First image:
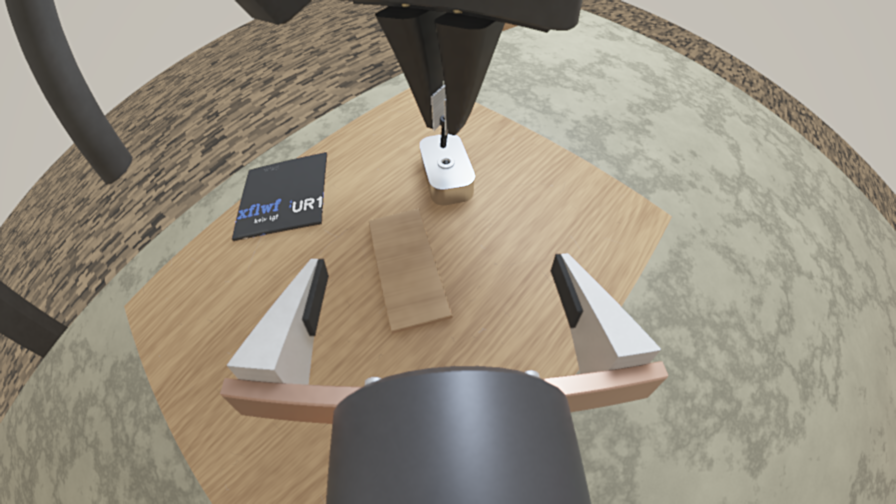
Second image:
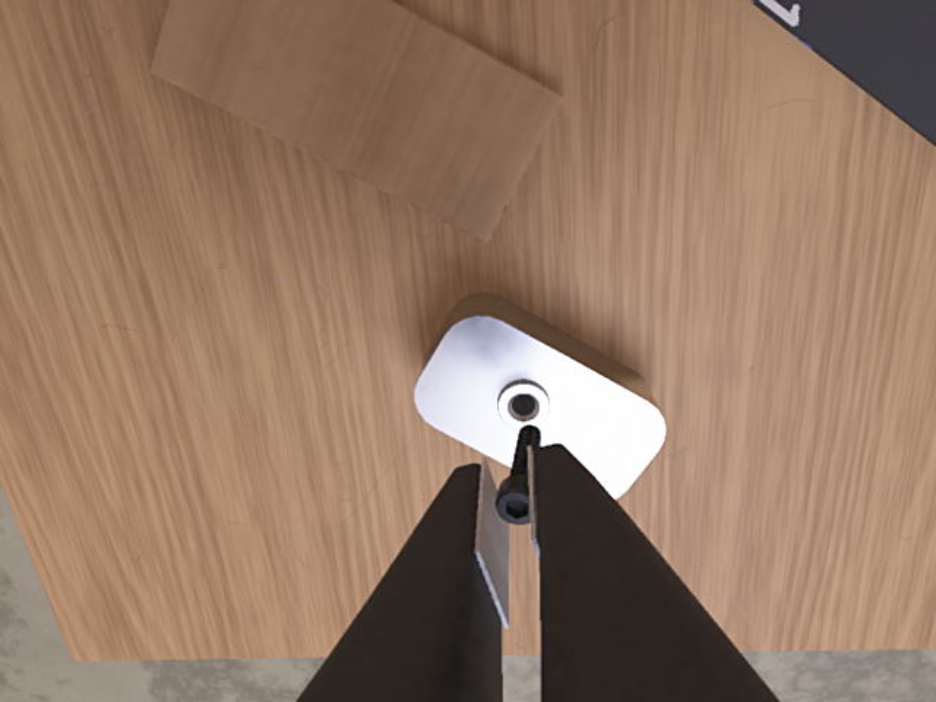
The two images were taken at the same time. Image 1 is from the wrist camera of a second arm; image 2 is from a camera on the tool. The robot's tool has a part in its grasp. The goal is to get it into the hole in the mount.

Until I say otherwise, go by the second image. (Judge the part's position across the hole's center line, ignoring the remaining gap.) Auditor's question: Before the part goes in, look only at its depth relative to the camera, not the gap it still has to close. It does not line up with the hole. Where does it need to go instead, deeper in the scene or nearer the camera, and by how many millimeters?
Deeper in the scene, 1.2 mm
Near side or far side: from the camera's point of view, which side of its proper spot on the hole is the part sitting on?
Near side
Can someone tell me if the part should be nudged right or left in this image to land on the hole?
It should be nudged left.
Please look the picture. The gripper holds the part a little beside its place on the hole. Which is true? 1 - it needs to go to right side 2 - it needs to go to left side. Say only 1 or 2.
2
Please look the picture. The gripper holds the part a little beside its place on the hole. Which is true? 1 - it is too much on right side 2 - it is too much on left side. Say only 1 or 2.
1
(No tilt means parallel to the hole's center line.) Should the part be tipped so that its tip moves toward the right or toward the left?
Its tip should move toward the left.
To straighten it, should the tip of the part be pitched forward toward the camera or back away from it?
The tip should be pitched back away from the camera.
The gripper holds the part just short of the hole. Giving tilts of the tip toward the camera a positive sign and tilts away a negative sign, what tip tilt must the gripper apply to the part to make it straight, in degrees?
-2°
